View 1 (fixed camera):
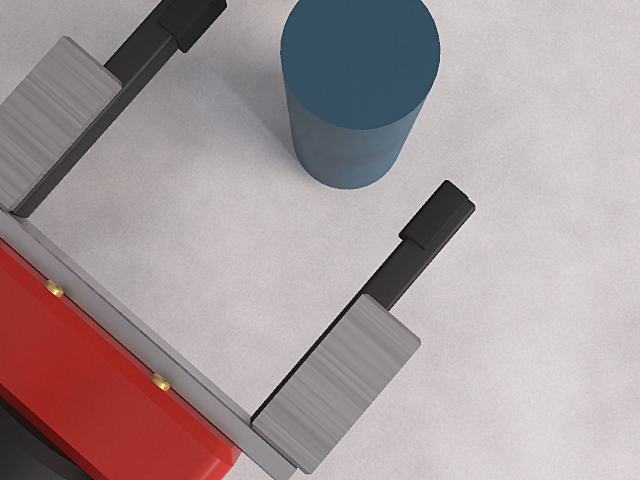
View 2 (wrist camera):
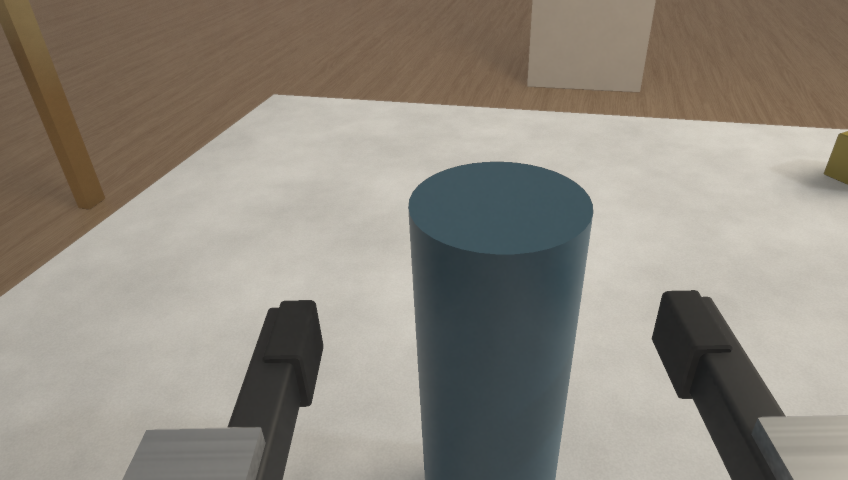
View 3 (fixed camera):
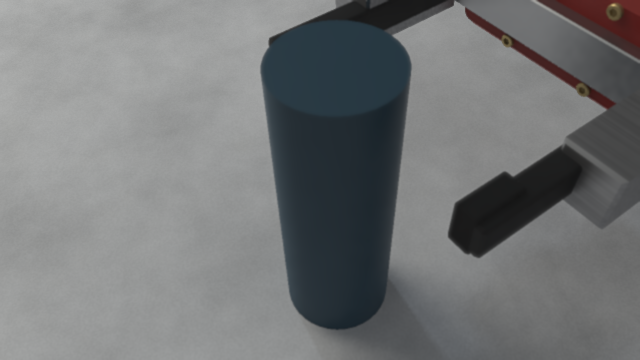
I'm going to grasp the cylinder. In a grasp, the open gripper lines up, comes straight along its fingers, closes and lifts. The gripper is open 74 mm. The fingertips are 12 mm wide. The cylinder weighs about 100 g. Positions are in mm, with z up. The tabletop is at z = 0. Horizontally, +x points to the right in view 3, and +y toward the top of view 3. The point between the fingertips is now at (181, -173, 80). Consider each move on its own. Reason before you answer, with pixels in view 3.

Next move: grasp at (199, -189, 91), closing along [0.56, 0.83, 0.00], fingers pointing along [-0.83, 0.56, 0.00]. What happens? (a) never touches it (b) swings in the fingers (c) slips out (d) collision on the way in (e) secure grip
Open fingertips: (357, 250) and (496, 66)
Their height above the table: 91 mm
Way in: clear.
Between the pads: nothing. They close 10 mm short of it.
Answer: a

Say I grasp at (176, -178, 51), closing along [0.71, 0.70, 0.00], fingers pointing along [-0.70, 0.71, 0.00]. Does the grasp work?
Open fingertips: (254, 286) and (418, 150)
Their height above the table: 51 mm
Way in: clear.
The fingers overlap it by 14 mm from their tips.
Width at the pads: 35 mm
Once gripped, the pads press on it about 15° from head-on.
Weight: about 100 g
Center of mass: (336, 198)
The pads can hold that.
Answer: Yes

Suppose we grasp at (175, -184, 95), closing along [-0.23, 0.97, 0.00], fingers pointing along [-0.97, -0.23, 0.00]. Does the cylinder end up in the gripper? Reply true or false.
Open fingertips: (307, 36) and (383, 240)
Their height above the table: 95 mm
Way in: clear.
The fingers overlap it by 20 mm from their tips.
Width at the pads: 38 mm
Once gripped, the pads press on it about 5° from head-on.
Weight: about 100 g
Center of mass: (336, 198)
The pads can hold that.
Answer: true

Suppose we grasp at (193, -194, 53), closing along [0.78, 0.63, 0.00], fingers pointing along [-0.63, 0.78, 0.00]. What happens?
Open fingertips: (300, 324) and (485, 188)
Their height above the table: 53 mm
Way in: clear.
Between the pads: nothing. They close 8 mm short of it.
Answer: The fingers miss it, and close on air.
